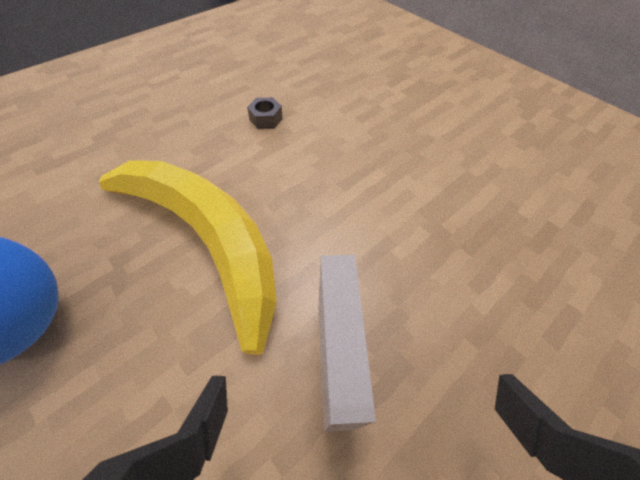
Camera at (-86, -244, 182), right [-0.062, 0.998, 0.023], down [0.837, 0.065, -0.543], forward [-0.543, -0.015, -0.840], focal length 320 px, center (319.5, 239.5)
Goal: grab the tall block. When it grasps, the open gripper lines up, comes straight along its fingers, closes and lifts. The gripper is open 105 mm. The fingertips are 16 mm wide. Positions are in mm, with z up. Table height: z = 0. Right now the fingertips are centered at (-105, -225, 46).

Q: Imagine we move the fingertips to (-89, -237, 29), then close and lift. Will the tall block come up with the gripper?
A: Yes

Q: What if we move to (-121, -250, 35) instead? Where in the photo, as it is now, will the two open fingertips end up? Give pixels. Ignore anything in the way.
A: (184, 352) and (419, 351)
